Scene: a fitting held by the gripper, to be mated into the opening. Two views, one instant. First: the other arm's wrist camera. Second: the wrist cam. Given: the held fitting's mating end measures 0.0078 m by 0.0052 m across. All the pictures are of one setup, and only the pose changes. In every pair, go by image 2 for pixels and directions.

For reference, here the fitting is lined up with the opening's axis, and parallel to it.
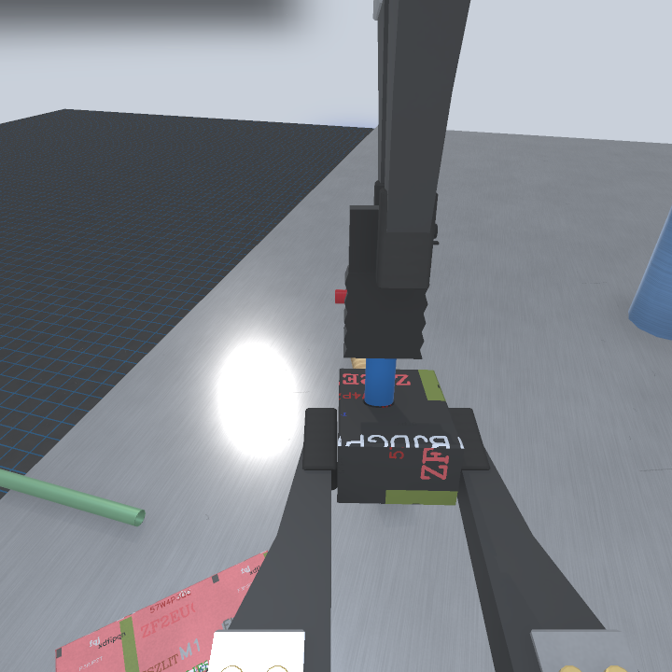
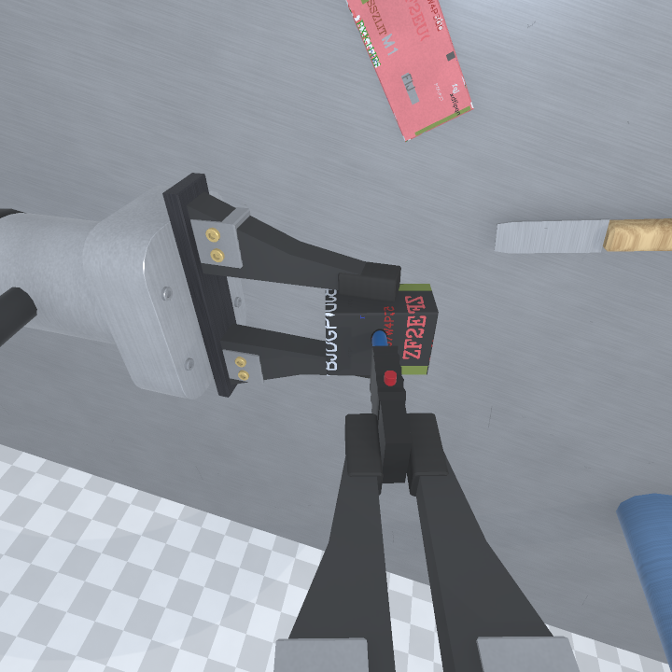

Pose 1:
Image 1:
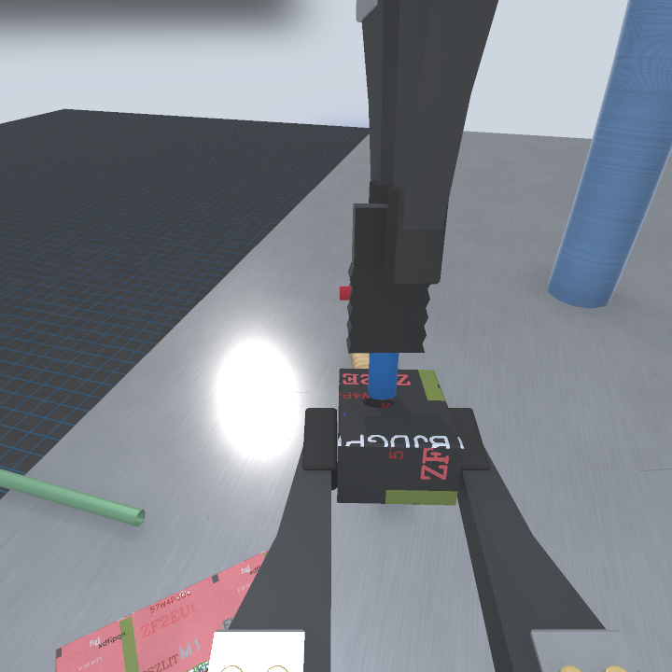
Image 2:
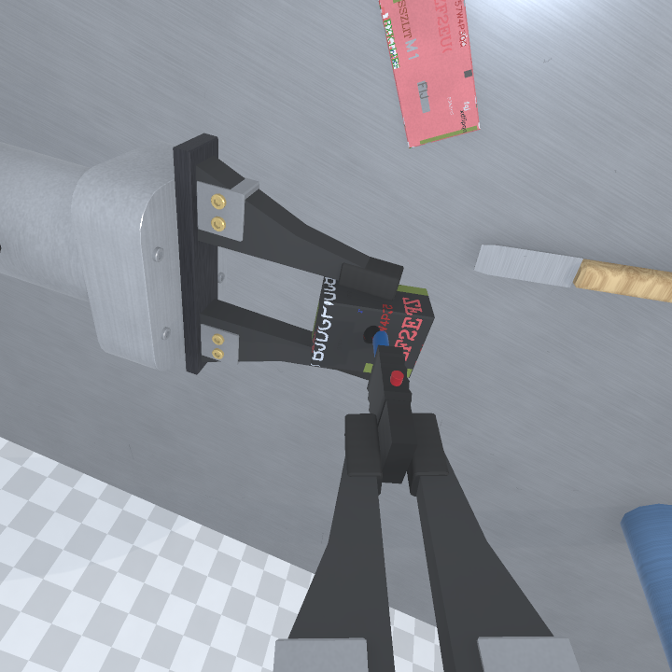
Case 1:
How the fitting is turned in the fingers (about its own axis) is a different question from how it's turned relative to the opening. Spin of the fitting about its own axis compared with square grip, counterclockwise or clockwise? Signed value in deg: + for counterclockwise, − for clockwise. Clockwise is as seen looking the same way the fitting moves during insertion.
-8
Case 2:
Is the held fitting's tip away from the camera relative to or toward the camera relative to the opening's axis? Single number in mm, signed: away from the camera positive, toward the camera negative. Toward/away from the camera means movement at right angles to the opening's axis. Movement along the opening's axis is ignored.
2.0
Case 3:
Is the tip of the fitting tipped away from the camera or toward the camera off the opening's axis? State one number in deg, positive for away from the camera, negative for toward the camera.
0
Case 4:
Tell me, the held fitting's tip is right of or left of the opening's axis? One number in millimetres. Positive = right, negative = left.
2.7
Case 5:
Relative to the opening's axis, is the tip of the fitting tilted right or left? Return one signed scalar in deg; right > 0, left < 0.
0
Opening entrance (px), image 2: [371, 335]
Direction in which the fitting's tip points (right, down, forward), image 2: [-0.01, -0.64, 0.77]
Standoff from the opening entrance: 0.1 mm

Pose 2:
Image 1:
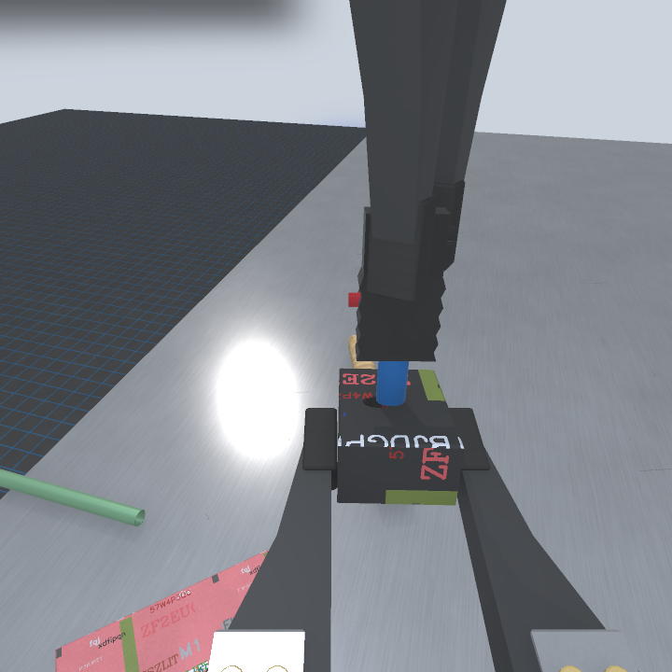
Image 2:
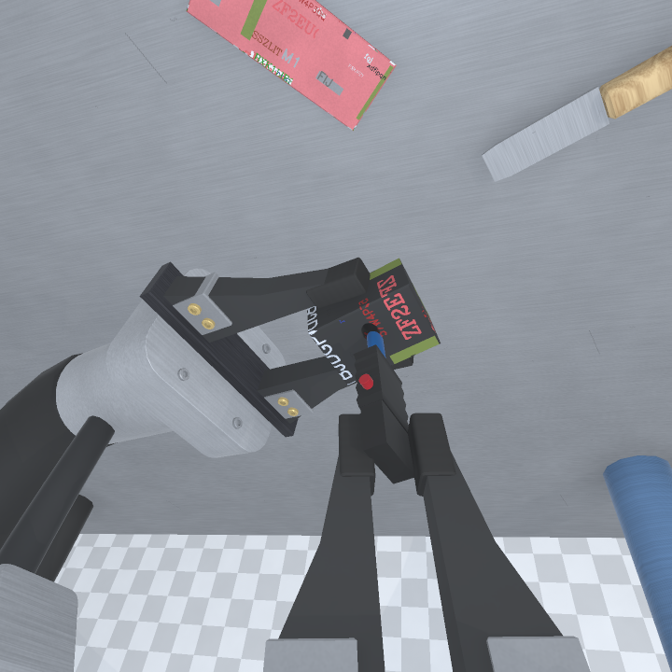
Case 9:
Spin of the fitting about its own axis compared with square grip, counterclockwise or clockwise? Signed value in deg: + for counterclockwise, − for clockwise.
30
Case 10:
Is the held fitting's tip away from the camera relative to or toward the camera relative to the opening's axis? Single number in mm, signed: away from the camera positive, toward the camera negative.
3.0
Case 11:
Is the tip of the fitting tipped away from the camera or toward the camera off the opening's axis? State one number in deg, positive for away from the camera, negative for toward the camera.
-1
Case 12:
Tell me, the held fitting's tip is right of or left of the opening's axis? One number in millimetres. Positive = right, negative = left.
0.9
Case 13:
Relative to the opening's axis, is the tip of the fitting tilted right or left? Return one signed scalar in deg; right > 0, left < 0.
4
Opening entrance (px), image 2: [370, 332]
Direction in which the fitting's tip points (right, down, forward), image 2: [-0.01, -0.64, 0.77]
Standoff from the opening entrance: 0.3 mm

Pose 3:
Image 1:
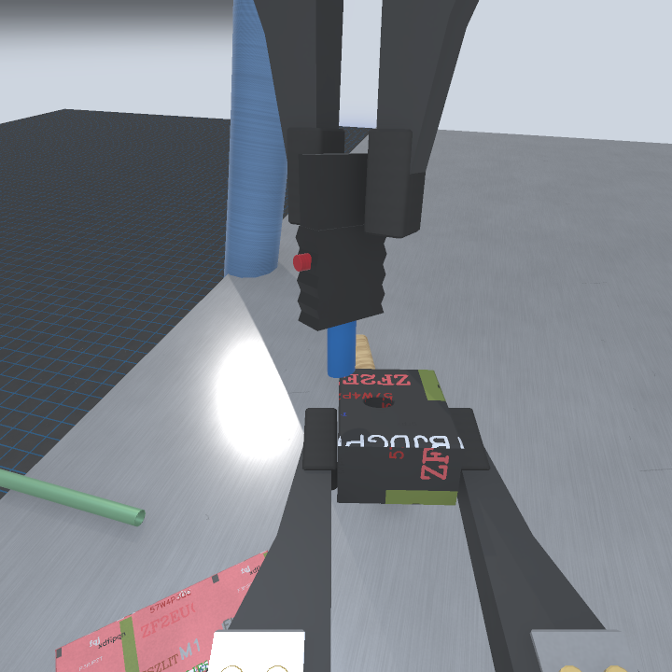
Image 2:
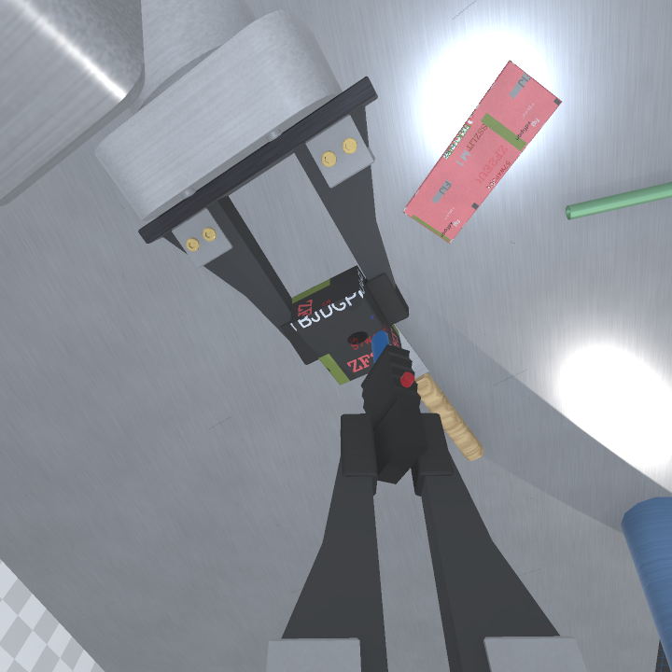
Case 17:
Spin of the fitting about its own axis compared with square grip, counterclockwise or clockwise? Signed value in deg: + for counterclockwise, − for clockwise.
-23
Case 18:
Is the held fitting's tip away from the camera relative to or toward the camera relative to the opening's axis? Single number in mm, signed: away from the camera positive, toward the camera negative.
-8.2
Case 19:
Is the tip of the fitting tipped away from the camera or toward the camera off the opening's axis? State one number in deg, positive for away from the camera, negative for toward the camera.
-1
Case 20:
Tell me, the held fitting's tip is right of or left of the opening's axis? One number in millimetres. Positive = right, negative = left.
7.7
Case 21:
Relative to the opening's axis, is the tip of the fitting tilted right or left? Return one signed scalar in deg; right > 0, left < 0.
-1
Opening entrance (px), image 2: [357, 338]
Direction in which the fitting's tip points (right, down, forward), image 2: [-0.03, -0.64, 0.77]
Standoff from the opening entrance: 11.4 mm
